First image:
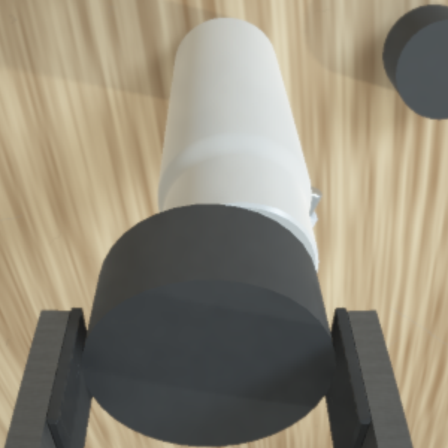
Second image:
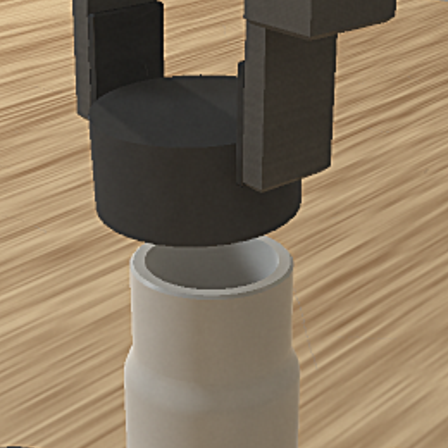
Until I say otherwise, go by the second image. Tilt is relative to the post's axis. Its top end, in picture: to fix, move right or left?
right

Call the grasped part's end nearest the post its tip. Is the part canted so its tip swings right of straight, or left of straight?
Right

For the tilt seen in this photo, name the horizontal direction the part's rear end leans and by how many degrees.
Left, 1.7°

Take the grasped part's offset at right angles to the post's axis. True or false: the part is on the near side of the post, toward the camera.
True

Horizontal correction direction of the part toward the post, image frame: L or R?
R

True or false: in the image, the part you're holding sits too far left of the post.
True
